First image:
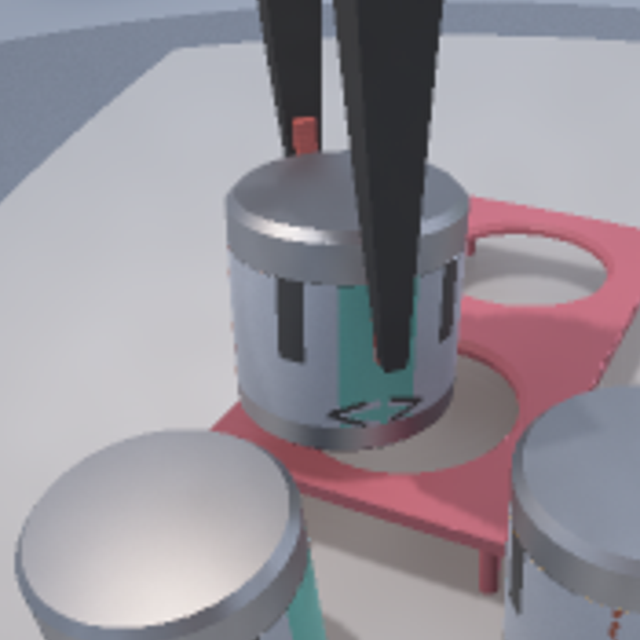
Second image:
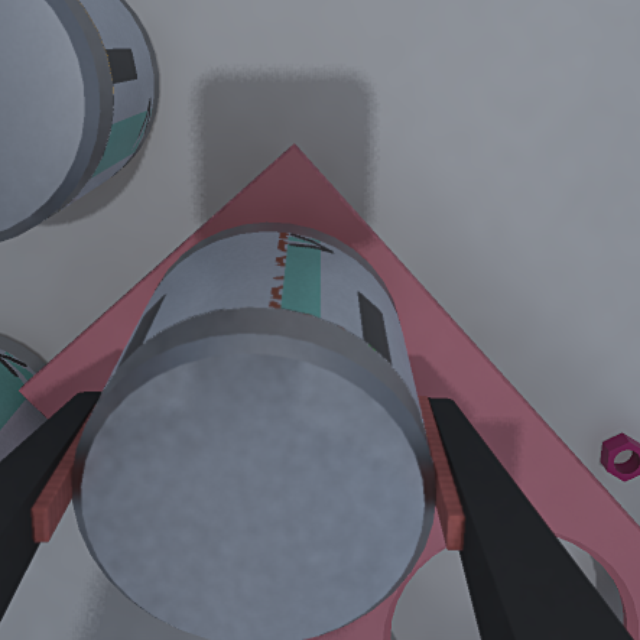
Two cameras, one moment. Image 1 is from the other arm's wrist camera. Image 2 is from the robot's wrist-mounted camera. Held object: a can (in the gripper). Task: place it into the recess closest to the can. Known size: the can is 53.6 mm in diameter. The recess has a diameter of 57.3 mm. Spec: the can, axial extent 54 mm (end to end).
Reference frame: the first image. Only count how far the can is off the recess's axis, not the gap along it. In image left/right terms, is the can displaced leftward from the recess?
Yes
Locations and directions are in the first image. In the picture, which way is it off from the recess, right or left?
left
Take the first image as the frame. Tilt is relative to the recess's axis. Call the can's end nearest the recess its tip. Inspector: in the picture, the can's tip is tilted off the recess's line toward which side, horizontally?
Left
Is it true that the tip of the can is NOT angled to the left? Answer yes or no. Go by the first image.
no
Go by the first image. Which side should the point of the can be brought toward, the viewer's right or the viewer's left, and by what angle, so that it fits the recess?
The viewer's right, 4°
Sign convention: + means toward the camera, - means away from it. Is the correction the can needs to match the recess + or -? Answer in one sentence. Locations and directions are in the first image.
The correction is -.
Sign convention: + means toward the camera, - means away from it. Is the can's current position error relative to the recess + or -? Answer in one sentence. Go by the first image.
The error is +.
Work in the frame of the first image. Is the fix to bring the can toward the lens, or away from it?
Away from the lens, 5.2 mm.
